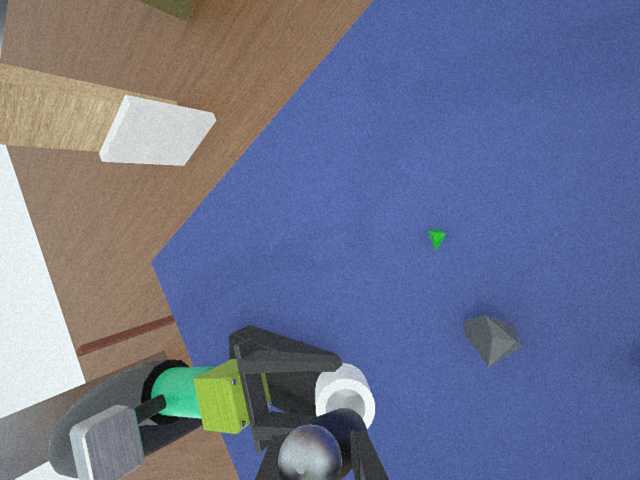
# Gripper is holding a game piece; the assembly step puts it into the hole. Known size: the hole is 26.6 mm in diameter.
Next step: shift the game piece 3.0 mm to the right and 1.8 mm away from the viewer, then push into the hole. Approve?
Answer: No. Swing the game piece's back end 11° to the right and 25° away from the viewer, pivoting on its leading end. Then make that move, and slide it straight in.
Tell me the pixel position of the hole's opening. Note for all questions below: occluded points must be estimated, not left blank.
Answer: x=345, y=408
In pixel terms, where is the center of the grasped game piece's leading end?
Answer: x=345, y=433
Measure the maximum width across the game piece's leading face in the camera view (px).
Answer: 51
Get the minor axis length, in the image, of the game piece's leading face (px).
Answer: 43
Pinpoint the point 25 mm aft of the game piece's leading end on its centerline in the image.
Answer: x=336, y=440
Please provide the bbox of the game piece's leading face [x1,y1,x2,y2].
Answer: [323, 408, 367, 459]
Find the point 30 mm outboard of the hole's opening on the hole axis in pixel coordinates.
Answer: x=350, y=435
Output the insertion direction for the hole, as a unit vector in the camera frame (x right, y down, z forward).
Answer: [-0.02, 0.02, 1.00]
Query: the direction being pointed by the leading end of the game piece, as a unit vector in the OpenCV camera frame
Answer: [0.24, 0.39, 0.89]
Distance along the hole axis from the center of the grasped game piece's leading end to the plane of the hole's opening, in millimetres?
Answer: 30.3 mm
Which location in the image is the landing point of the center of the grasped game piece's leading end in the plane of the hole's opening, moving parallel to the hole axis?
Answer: x=340, y=407
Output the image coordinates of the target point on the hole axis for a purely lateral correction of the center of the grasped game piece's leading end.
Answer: x=350, y=435
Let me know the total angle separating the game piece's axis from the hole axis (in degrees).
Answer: 27
